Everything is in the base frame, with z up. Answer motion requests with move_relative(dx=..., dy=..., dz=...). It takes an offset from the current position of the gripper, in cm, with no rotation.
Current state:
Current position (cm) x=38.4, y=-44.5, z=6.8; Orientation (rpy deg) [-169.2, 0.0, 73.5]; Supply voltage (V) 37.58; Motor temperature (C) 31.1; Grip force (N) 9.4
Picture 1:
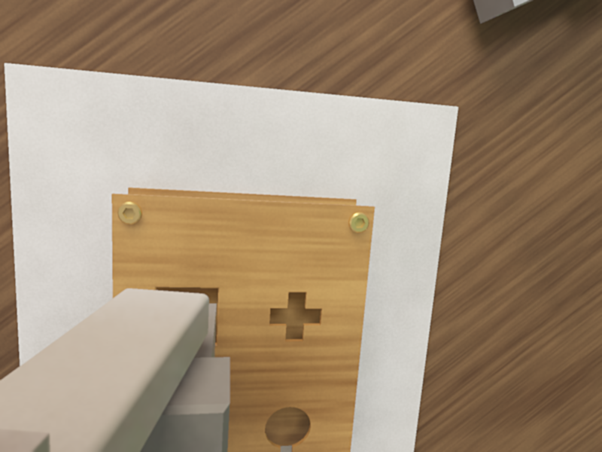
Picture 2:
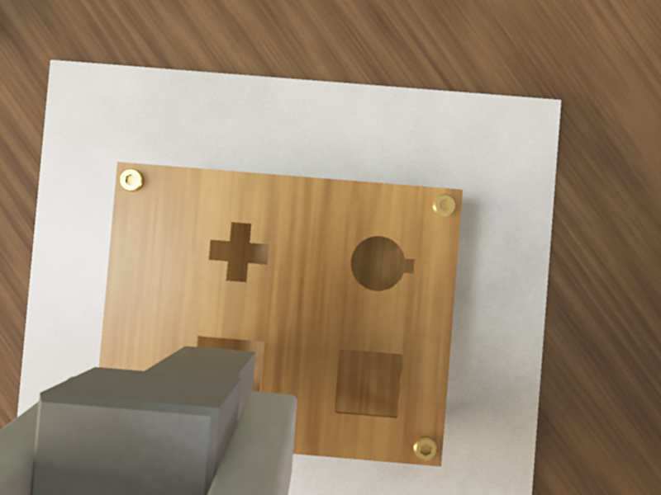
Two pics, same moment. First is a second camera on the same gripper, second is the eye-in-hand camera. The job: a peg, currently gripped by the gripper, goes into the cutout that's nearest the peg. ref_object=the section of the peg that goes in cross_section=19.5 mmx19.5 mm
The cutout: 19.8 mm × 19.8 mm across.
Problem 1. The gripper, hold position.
move_relative(dx=0.0, dy=0.0, dz=0.0)
